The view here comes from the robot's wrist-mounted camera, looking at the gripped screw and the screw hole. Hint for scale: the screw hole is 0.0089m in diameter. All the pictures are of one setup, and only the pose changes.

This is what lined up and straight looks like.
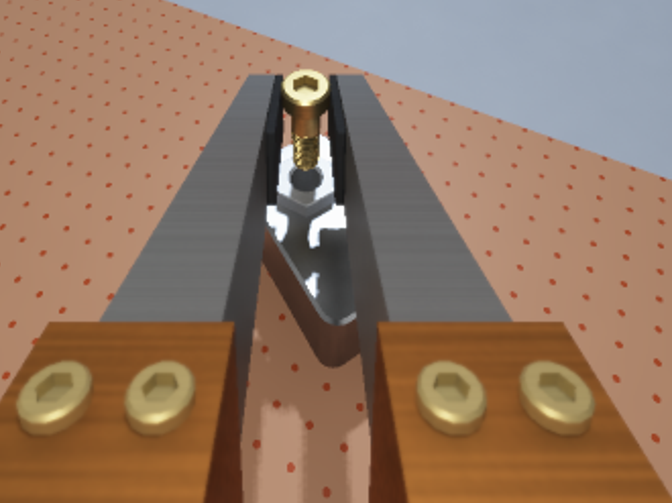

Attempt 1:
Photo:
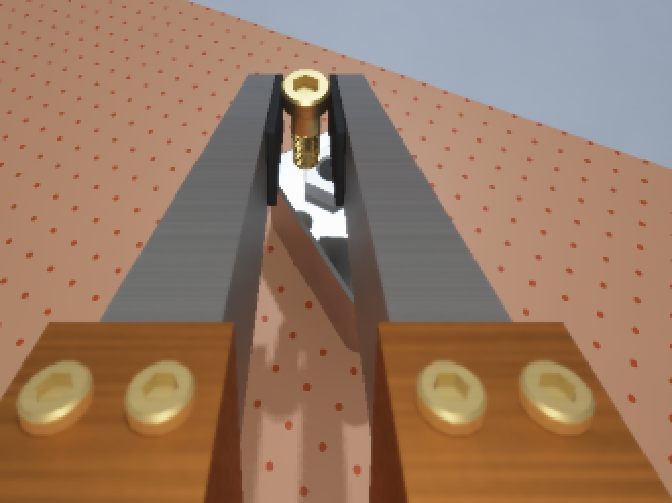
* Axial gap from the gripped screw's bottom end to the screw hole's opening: 1.08 cm

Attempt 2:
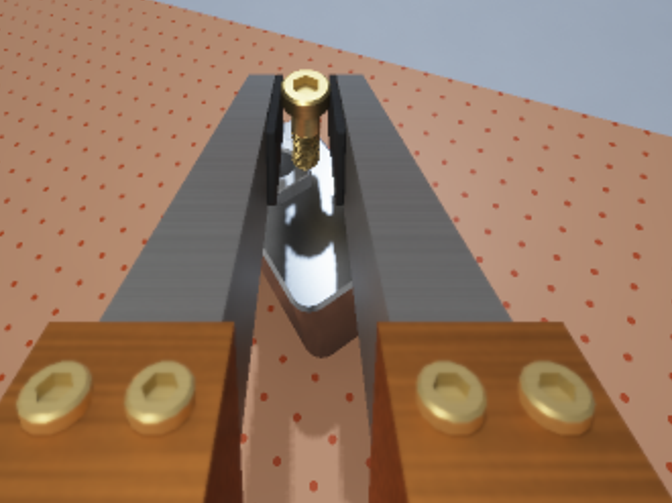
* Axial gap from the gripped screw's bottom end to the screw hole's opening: 0.08 cm
